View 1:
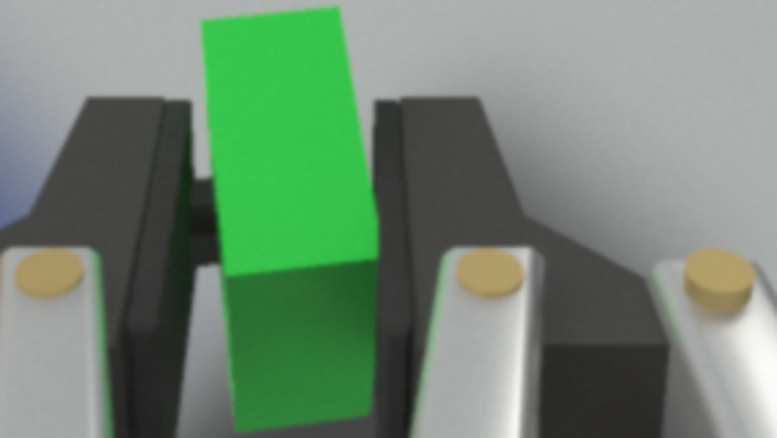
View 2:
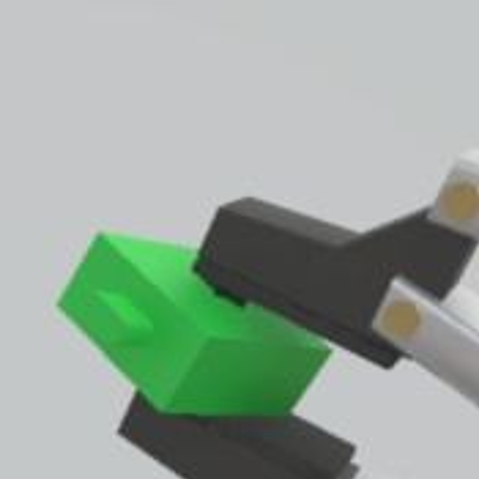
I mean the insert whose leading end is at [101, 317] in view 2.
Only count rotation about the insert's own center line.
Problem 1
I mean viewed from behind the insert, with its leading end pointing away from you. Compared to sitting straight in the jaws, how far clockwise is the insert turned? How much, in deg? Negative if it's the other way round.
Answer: -8

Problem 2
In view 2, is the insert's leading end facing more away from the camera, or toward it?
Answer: toward

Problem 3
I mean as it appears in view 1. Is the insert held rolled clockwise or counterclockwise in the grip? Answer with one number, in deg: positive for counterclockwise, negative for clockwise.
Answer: 8
